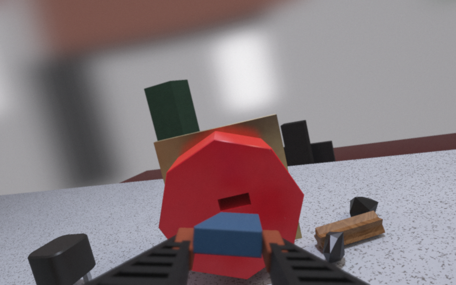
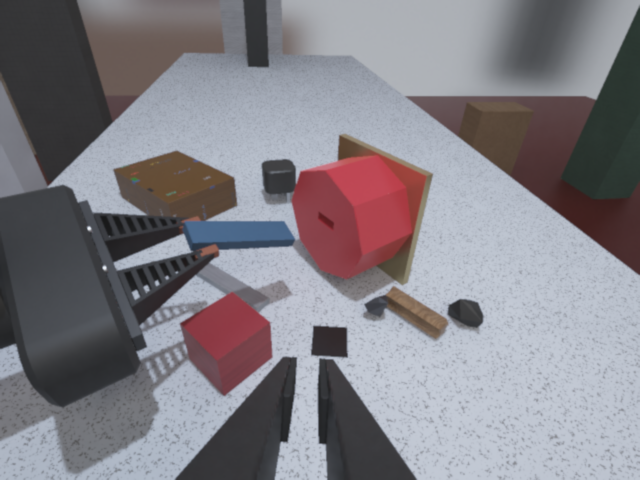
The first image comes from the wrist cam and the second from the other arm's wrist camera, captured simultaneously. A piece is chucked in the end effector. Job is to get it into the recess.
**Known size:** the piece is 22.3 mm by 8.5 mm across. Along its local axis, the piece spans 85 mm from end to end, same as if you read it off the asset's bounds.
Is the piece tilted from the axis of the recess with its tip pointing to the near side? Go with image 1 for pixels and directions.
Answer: no
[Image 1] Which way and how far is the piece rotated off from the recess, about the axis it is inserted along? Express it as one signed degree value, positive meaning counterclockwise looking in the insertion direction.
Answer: -15°
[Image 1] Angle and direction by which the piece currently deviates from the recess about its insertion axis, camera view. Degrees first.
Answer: 15° clockwise
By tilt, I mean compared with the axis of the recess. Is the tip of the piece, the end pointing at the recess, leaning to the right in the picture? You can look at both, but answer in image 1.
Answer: Yes
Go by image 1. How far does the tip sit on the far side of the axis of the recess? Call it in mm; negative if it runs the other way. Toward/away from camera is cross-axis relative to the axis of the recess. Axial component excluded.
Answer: -2.4
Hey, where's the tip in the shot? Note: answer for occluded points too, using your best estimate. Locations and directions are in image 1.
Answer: (239, 220)
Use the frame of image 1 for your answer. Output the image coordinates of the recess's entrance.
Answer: (234, 202)
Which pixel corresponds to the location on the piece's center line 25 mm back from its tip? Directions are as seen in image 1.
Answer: (237, 224)
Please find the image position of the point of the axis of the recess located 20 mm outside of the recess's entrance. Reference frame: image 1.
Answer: (235, 211)
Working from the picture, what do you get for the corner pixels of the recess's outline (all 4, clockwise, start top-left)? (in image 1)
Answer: (217, 199), (248, 192), (251, 204), (220, 211)
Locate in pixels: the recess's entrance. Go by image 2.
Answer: (325, 221)
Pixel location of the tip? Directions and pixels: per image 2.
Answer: (288, 233)
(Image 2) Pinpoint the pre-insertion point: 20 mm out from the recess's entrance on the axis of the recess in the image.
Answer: (307, 227)
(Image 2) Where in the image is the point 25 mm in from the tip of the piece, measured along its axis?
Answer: (262, 234)
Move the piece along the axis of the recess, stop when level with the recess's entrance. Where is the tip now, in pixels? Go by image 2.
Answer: (326, 219)
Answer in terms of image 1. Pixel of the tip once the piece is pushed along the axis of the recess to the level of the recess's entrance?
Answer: (235, 198)
